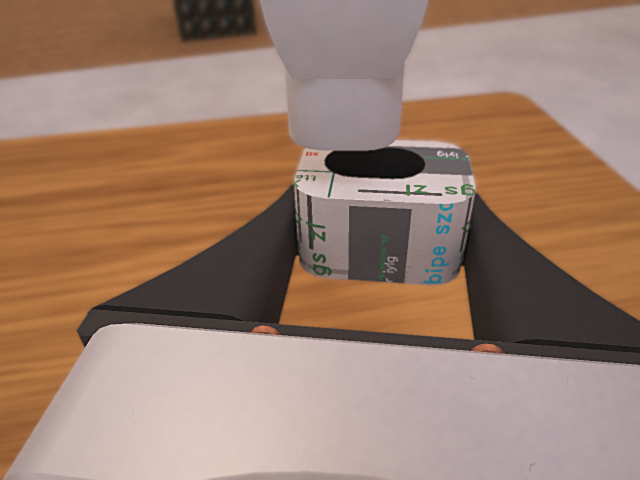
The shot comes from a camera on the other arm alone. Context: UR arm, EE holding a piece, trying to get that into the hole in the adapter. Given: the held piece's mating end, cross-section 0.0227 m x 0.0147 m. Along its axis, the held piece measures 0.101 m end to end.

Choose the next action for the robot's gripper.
Roll the piece 4° clockwise, as seen from its rear end. Move the piece 6.7 mm right and 7.4 mm away from the camera. Then slide it straight in.
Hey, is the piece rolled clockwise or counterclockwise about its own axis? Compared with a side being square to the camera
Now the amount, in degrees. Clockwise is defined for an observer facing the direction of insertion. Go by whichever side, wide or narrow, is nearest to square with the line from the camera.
1° clockwise
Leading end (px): (343, 134)
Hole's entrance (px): (374, 161)
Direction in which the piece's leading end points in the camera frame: [0.02, 0.80, 0.60]
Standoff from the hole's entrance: 10.2 mm
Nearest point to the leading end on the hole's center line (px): (376, 120)
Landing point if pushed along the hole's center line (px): (343, 177)
